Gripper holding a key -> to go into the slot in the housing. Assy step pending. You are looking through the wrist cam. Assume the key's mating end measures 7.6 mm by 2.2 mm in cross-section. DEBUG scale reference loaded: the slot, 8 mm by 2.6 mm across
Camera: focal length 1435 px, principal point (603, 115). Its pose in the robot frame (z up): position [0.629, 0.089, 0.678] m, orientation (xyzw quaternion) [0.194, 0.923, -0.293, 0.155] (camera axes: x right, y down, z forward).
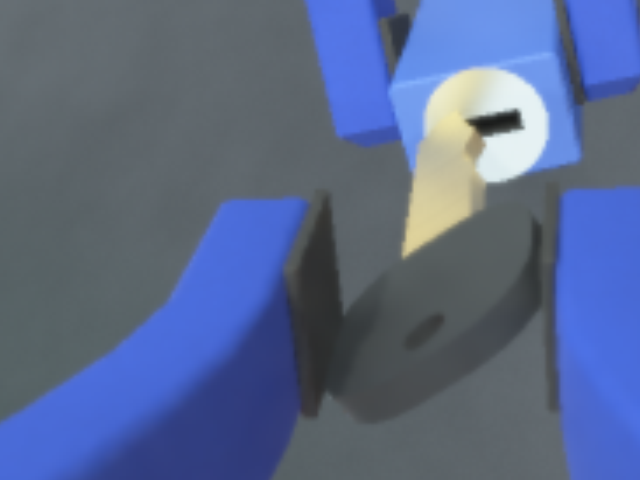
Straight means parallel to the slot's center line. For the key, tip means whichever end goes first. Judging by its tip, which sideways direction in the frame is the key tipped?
Left
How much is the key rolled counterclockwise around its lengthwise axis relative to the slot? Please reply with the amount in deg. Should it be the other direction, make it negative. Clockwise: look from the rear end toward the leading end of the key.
21
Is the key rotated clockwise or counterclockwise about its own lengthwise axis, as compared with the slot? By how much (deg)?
counterclockwise, 21°
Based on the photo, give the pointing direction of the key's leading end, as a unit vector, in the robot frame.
[0.05, -0.85, -0.52]
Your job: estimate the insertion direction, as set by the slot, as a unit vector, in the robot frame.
[0.00, -0.84, -0.54]
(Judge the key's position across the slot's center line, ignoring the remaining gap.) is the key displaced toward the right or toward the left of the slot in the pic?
toward the left
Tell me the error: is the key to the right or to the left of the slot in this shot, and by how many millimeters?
To the left, 3.5 millimeters
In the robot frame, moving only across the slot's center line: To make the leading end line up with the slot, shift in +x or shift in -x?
-x
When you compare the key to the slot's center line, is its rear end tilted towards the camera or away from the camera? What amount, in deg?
towards, 1°
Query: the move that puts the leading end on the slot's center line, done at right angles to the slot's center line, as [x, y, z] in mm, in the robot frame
[-2.8, 1.1, -1.8]
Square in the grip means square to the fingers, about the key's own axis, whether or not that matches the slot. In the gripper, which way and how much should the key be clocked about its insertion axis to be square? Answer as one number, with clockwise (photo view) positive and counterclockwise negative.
32°
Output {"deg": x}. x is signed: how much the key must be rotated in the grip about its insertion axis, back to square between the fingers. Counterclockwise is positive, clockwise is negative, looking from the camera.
{"deg": -32}
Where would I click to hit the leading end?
(454, 122)
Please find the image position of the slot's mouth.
(486, 125)
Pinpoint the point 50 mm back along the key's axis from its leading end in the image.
(434, 363)
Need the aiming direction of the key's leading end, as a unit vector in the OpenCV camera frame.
[-0.07, -0.37, 0.93]
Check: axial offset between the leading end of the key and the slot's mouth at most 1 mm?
yes
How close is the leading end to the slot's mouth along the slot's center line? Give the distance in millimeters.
0.2 mm
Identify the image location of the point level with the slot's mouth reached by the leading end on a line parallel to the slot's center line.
(454, 121)
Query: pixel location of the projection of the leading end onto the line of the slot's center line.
(486, 126)
